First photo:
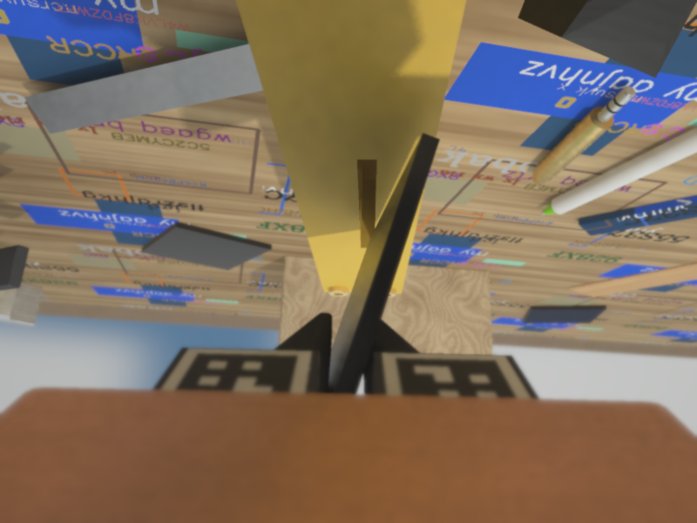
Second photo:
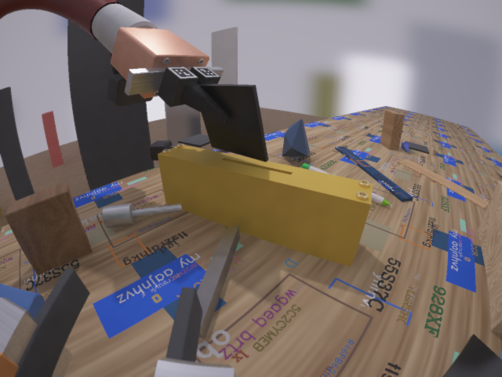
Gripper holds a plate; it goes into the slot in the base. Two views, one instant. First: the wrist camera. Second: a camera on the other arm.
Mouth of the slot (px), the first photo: (367, 212)
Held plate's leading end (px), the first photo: (397, 198)
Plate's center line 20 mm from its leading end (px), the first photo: (366, 291)
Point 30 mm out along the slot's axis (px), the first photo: (364, 343)
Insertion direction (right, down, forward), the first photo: [0.03, -0.95, 0.31]
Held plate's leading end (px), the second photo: (237, 153)
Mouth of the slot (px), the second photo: (254, 165)
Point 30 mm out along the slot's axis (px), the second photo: (255, 120)
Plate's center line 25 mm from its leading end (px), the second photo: (229, 121)
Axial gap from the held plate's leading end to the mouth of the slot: 4 mm
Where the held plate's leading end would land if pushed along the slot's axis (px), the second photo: (237, 158)
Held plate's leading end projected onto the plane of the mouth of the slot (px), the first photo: (397, 180)
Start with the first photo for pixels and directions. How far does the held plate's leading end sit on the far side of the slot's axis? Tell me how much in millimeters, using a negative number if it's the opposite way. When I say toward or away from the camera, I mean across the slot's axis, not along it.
-17
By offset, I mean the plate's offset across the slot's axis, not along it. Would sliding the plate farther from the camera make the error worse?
No
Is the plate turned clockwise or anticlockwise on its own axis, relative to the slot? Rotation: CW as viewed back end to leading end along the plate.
Clockwise
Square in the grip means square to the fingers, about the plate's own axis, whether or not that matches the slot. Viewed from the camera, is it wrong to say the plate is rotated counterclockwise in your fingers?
Yes
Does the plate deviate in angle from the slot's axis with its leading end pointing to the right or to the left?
Right
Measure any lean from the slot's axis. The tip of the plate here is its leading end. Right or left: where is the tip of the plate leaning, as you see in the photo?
right
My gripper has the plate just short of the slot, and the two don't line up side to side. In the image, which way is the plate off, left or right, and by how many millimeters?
Right, 6 mm
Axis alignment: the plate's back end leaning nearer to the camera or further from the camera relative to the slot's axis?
Nearer
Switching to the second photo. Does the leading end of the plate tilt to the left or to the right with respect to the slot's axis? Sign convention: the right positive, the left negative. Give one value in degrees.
11
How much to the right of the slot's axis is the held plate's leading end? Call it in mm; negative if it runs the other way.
-12
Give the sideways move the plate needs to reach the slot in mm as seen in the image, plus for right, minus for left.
+12 mm
